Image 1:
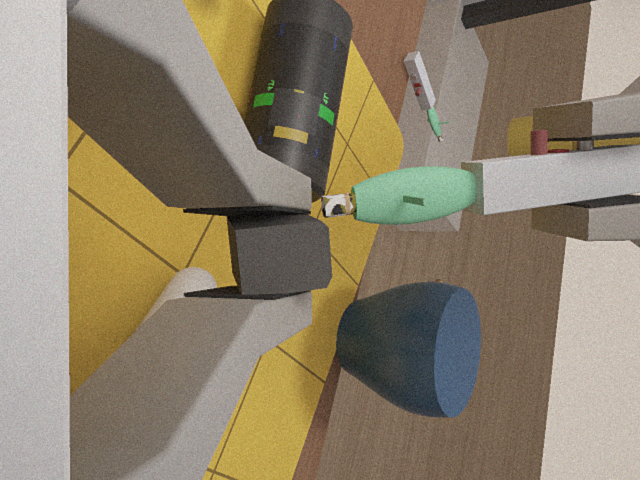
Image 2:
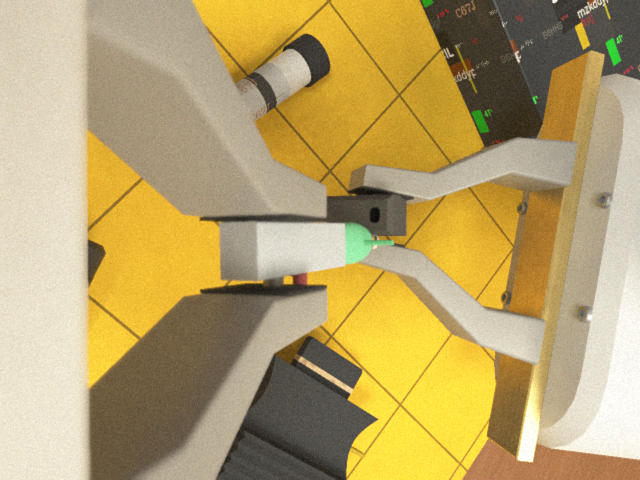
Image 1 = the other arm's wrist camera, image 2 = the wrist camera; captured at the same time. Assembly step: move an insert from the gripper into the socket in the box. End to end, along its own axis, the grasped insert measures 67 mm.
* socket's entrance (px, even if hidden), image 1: (325,248)
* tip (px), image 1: (323,207)
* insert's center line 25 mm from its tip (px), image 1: (448,191)
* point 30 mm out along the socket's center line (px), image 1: (474,230)
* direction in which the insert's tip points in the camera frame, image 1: [-0.96, 0.14, -0.26]
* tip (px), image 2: (374,241)
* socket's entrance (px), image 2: (374,215)
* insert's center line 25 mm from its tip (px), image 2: (339,244)
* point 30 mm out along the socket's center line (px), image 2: (335,209)
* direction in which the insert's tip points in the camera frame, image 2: [0.43, -0.03, 0.90]
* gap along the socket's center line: 0 mm
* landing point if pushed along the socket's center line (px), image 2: (374,241)
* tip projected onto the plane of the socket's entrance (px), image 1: (322,207)
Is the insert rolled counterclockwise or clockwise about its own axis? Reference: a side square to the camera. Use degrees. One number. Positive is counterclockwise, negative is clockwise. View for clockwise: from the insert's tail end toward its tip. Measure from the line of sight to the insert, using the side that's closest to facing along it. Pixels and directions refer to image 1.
8
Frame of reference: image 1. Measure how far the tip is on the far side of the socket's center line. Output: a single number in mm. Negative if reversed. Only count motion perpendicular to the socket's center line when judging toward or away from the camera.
-1
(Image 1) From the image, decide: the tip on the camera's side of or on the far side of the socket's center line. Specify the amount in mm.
1 mm to the camera's side
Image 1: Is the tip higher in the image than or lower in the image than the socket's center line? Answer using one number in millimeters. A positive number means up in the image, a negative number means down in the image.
7
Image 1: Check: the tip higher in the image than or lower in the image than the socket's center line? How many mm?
7 mm higher
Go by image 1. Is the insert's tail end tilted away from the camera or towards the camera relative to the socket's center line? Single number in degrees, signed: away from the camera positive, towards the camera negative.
2
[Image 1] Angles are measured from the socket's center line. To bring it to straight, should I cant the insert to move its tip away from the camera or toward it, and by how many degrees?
Tip away from the camera, 2°
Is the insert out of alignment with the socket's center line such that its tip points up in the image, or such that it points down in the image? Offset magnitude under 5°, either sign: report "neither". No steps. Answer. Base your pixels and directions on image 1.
neither
